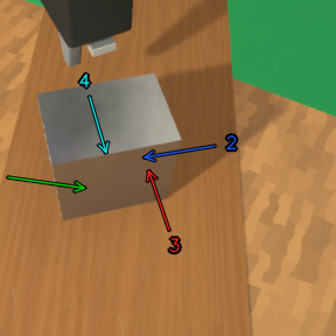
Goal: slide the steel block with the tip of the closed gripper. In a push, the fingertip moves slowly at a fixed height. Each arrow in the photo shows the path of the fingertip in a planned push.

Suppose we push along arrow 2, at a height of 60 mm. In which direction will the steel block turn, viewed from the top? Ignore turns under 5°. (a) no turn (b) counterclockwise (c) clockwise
c
